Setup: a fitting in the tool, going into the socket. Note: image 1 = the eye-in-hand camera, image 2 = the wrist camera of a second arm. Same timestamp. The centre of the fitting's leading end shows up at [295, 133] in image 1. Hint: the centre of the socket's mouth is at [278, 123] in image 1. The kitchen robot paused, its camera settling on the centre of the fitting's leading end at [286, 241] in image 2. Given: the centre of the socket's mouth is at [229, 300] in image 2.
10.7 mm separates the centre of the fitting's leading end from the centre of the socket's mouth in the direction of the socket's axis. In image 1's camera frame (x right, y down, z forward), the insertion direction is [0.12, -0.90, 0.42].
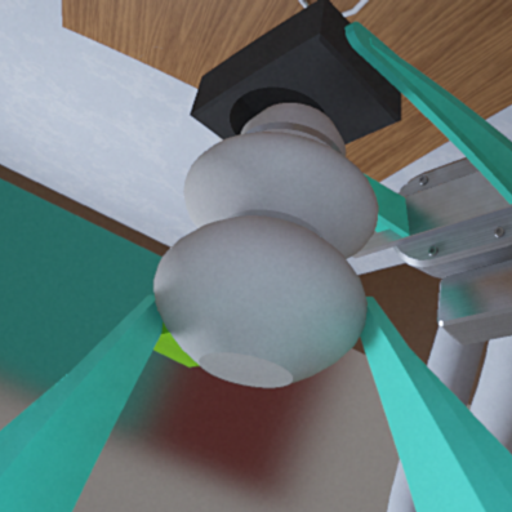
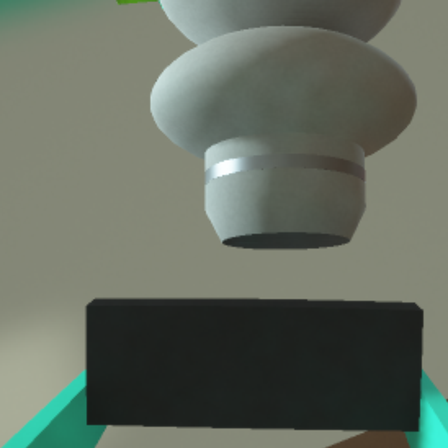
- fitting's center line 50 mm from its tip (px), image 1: [261, 292]
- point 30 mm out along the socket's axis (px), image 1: [264, 203]
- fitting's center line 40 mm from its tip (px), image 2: [282, 37]
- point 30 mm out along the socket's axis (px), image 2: [232, 135]
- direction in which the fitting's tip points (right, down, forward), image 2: [0.01, 1.00, 0.08]
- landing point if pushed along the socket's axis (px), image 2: [285, 300]
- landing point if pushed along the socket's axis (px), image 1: [299, 106]

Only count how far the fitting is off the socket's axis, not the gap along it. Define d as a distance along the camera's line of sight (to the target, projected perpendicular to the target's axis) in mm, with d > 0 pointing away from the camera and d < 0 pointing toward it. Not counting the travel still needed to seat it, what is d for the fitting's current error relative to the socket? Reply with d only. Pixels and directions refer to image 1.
-8.5

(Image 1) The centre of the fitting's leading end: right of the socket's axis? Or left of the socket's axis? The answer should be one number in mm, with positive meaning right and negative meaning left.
5.3

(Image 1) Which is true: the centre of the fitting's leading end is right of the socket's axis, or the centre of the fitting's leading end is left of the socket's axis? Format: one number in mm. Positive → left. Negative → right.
-5.3

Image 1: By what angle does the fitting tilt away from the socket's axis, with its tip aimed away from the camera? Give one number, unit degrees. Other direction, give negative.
0

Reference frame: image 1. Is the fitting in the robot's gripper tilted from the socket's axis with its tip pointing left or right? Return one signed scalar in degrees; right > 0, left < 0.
3
